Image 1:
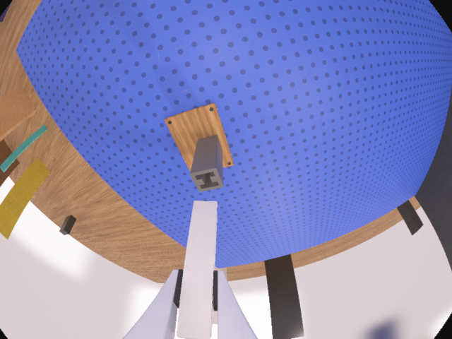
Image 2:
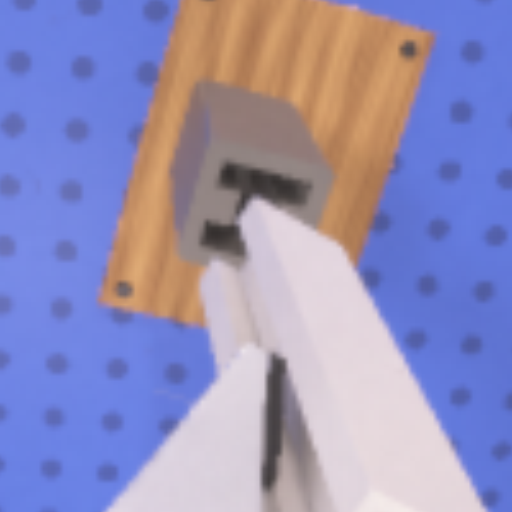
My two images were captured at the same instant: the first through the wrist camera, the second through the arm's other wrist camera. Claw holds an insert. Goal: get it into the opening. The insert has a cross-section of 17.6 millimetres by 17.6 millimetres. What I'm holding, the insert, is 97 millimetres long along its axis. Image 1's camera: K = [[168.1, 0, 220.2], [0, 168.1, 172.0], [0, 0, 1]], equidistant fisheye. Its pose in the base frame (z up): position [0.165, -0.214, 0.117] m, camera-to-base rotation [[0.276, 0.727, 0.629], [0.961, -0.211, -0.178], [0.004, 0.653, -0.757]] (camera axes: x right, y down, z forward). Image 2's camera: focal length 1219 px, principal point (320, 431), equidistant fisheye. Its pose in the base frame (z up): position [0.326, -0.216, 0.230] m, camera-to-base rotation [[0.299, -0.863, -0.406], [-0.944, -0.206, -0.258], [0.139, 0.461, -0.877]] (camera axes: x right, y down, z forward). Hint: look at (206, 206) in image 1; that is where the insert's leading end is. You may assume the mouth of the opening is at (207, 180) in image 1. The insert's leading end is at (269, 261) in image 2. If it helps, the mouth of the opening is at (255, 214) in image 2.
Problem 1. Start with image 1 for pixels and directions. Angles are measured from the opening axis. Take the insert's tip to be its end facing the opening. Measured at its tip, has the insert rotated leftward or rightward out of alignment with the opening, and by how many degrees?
Rightward, 2°
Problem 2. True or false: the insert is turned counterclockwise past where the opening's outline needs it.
False
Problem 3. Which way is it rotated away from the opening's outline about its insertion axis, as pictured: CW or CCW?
CW
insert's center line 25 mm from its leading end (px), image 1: (203, 234)
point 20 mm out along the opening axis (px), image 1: (205, 197)
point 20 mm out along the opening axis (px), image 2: (265, 248)
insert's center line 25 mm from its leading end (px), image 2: (290, 317)
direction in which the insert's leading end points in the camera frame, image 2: [-0.17, -0.47, 0.87]
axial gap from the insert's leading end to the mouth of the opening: 30.0 mm
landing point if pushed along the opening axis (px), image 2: (253, 209)
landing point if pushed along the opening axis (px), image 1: (208, 181)
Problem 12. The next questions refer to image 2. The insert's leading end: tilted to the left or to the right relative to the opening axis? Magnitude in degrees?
1° left
